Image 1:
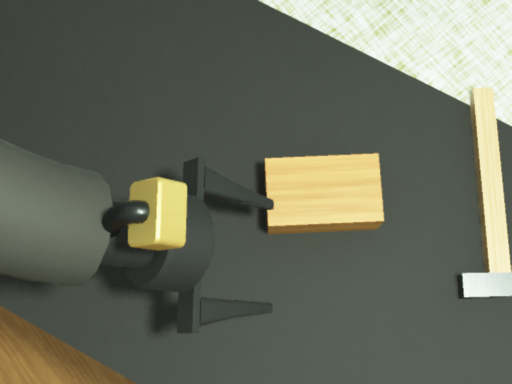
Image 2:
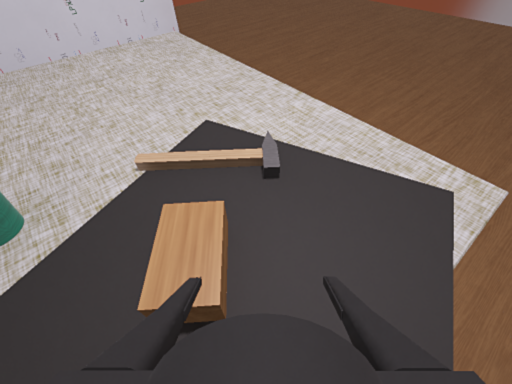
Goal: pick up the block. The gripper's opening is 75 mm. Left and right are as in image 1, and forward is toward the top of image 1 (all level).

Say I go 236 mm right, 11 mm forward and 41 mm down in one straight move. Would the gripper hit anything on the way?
No.
